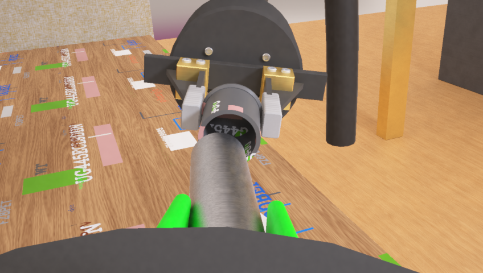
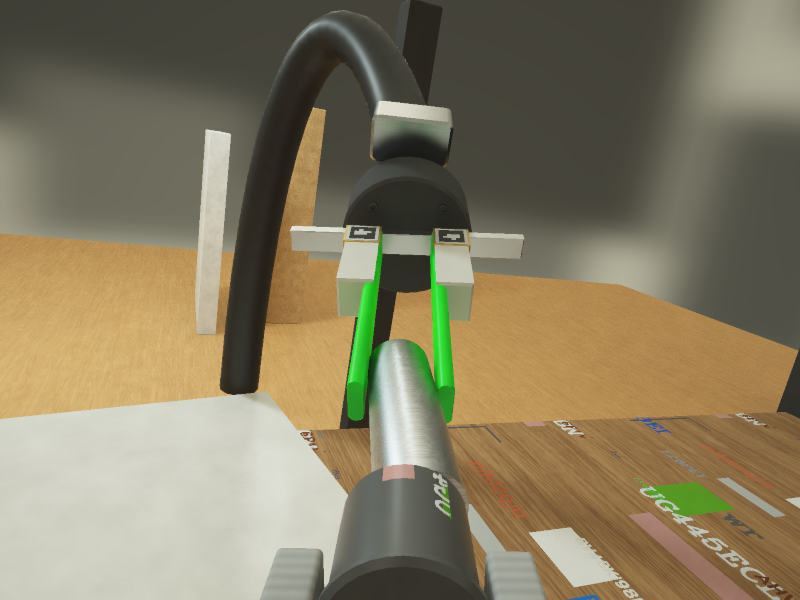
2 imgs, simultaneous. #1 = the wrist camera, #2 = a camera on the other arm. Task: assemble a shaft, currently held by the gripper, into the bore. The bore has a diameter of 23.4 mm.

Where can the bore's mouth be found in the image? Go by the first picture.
x=229, y=138
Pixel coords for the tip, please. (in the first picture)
x=218, y=158
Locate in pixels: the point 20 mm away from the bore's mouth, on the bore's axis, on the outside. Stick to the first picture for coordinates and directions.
x=227, y=160
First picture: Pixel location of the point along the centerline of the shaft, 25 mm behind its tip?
x=220, y=184
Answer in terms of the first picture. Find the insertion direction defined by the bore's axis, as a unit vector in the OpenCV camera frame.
[0.02, -0.43, 0.90]
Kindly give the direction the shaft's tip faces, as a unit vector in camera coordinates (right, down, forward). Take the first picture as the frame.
[-0.09, -0.34, 0.94]
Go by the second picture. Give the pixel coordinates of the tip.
x=421, y=510
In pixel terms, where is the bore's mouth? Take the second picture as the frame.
x=404, y=520
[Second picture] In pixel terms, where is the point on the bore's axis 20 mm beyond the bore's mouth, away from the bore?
x=405, y=471
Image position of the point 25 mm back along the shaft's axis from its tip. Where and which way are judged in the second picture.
x=411, y=448
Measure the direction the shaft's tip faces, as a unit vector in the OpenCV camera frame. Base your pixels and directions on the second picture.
[0.07, 0.32, -0.94]
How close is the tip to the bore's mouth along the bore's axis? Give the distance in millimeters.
10.4 mm
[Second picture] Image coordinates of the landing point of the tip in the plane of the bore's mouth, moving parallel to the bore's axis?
x=422, y=539
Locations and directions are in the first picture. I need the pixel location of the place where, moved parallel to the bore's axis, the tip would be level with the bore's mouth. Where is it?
x=219, y=147
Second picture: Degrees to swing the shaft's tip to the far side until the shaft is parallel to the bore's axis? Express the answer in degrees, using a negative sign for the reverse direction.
-5.8
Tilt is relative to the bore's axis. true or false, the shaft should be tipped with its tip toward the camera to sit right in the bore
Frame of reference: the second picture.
true
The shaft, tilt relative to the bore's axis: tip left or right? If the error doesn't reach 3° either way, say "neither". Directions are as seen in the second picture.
Right
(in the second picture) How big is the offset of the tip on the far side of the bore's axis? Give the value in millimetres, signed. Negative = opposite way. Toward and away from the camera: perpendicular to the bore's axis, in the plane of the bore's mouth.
4.5
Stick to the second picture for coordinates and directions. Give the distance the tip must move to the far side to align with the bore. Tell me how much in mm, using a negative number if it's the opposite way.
-4.5
